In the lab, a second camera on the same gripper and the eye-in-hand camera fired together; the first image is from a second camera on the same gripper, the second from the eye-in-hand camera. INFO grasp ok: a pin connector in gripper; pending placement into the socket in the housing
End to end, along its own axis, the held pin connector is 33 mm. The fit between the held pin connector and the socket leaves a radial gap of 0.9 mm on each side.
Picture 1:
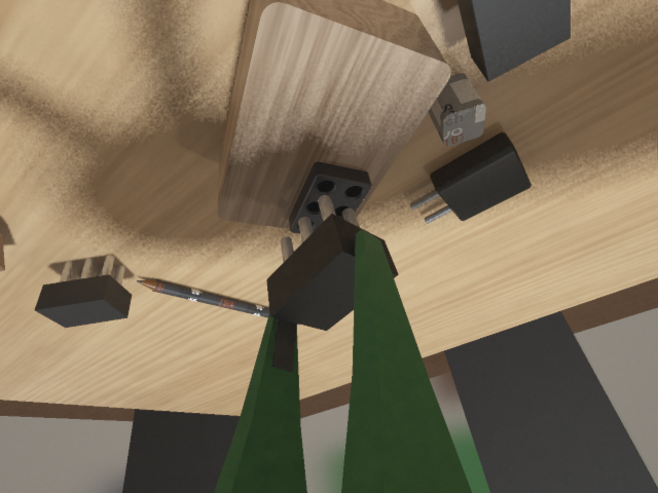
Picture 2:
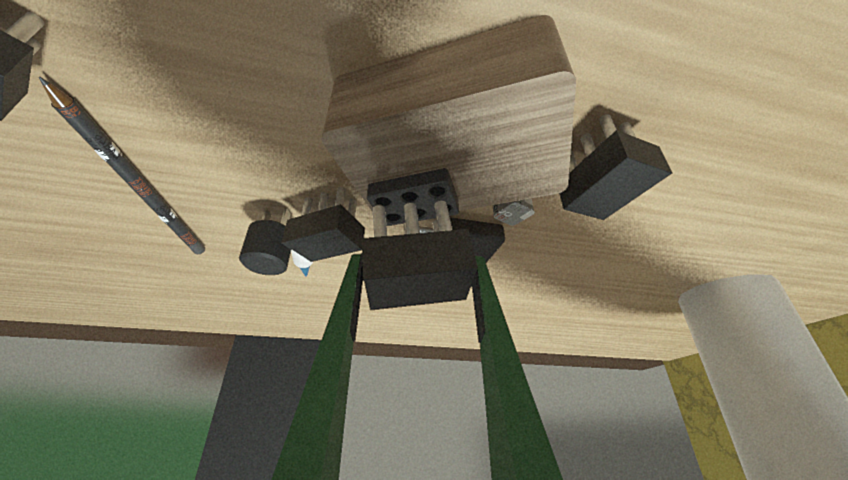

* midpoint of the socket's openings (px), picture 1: (328, 210)
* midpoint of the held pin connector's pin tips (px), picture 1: (316, 227)
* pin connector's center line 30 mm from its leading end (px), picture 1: (331, 289)
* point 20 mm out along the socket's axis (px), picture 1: (336, 250)
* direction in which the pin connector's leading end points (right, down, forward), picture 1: [-0.19, -0.72, 0.66]
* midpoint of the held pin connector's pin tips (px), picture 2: (409, 216)
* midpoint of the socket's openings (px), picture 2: (414, 206)
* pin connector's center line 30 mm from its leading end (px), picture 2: (419, 283)
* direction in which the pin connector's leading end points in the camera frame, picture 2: [-0.14, -0.82, 0.55]
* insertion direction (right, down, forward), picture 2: [0.00, -0.85, 0.52]
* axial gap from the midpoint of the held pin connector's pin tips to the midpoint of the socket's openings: 10.3 mm
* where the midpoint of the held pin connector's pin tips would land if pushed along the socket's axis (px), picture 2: (410, 196)
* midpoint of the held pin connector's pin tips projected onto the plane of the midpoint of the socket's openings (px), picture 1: (313, 207)

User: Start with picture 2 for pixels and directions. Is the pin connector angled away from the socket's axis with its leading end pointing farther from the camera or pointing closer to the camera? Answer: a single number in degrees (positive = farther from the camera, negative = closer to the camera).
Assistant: 2.6

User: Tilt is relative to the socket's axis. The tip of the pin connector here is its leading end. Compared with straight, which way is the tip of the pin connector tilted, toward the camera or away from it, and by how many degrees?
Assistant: Away from the camera, 2.6°

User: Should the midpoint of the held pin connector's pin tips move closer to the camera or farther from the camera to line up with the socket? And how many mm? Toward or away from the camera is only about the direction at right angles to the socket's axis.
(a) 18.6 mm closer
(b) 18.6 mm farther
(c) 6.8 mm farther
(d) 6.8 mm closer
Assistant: c

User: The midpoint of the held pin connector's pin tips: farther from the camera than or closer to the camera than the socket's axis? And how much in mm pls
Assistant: closer, 6.8 mm

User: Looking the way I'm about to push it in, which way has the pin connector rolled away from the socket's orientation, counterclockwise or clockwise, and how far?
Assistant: Clockwise, 19.7°.

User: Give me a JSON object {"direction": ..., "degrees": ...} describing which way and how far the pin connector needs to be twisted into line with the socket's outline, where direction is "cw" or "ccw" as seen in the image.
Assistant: {"direction": "ccw", "degrees": 19.7}

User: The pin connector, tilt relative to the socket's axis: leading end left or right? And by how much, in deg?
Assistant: left, 7.7 degrees

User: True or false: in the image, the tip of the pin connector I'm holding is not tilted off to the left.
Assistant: False

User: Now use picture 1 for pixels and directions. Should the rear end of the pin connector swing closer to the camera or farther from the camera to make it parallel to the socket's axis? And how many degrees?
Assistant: farther, 7.2 degrees

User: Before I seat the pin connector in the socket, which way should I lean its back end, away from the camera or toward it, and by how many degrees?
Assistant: Away from the camera, by 7.2 degrees.
